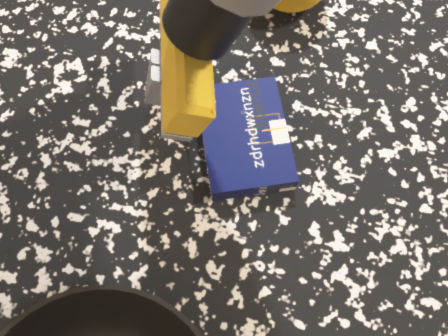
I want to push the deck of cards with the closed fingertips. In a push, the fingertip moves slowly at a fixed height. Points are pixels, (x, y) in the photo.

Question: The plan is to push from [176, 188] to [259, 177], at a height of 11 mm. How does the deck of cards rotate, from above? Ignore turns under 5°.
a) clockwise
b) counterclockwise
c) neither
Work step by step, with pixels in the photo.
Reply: In the photo, it goes mostly right.
The center of mass is at [244, 136].
The push's line passes below the center of mass.
Pushing right, below the center of mass, turns it counterclockwise.
Answer: b
